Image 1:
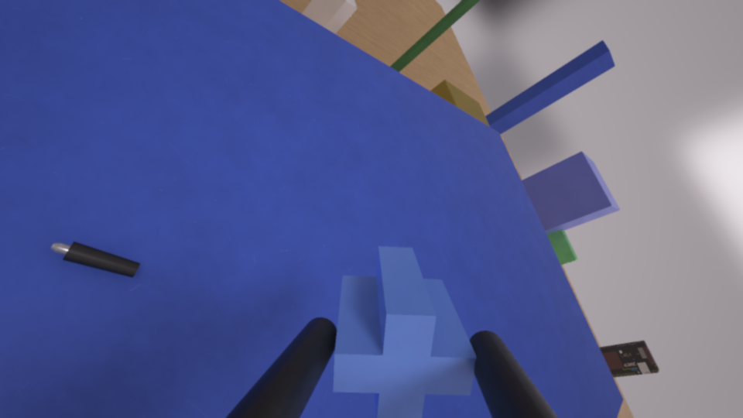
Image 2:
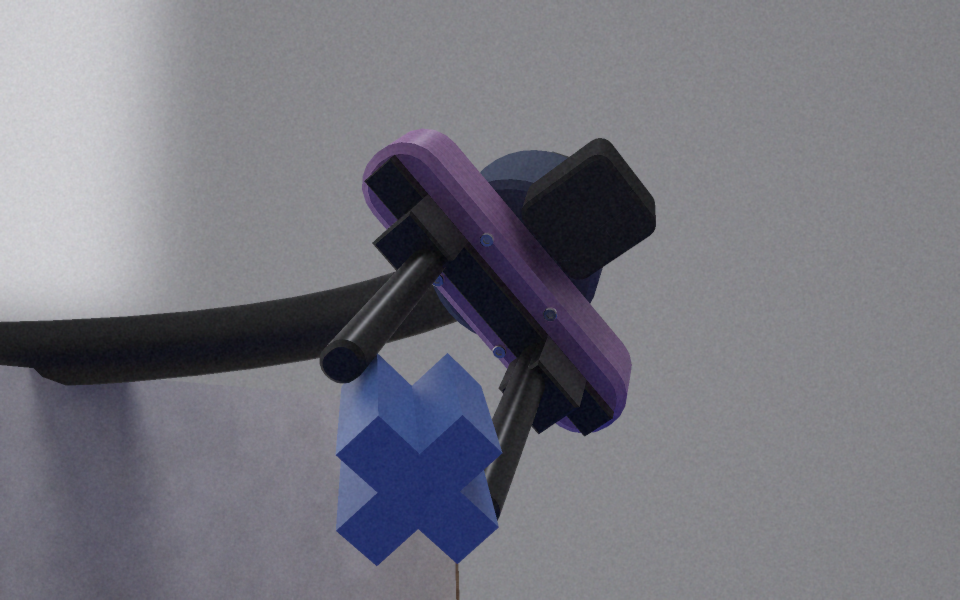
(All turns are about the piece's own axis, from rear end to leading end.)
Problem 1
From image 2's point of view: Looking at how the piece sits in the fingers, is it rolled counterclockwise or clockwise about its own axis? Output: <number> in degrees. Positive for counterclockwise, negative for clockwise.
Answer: 3
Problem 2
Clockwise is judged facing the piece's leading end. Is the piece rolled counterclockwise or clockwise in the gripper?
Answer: counterclockwise
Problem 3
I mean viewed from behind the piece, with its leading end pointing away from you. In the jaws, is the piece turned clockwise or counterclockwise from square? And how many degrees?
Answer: clockwise, 3°
